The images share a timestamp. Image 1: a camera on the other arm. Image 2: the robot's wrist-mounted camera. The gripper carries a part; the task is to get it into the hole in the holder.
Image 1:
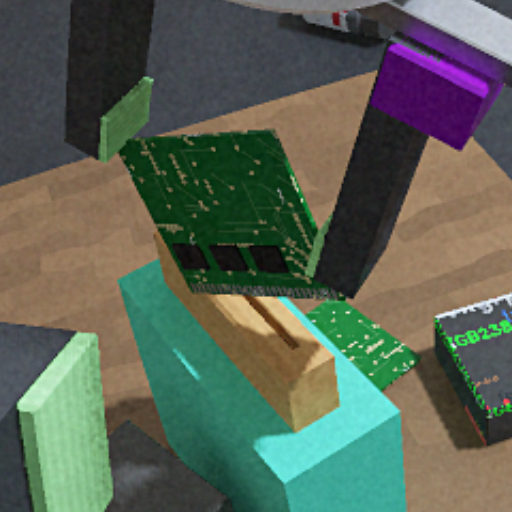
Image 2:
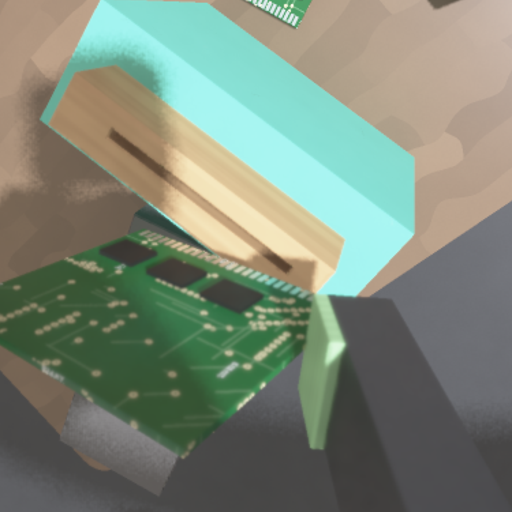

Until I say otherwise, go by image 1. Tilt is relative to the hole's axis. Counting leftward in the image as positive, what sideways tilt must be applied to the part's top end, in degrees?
-14°

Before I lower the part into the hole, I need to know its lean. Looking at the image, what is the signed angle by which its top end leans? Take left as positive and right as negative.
14°

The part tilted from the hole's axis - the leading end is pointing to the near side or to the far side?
Near side

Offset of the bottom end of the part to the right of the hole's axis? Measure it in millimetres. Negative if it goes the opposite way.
+6

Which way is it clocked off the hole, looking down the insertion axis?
Counterclockwise

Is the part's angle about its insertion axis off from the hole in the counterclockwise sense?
Yes.

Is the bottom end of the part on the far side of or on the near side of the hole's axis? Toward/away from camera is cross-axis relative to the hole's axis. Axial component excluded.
Near side
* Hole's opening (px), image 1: (245, 292)
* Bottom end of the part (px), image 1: (265, 295)
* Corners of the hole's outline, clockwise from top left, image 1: (196, 245), (203, 241), (300, 344), (292, 349)
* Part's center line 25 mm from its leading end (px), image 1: (230, 224)
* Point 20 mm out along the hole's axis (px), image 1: (236, 242)
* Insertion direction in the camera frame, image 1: [-0.05, 0.73, 0.68]
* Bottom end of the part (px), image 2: (235, 265)
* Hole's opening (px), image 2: (198, 201)
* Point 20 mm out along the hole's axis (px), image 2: (168, 228)
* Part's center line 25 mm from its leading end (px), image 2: (163, 305)
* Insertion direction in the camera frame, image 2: [0.30, -0.31, 0.90]
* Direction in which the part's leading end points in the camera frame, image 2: [0.58, -0.24, 0.78]
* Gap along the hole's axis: 12 mm
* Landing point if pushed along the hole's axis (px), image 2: (249, 246)
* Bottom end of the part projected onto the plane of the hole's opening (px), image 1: (271, 325)
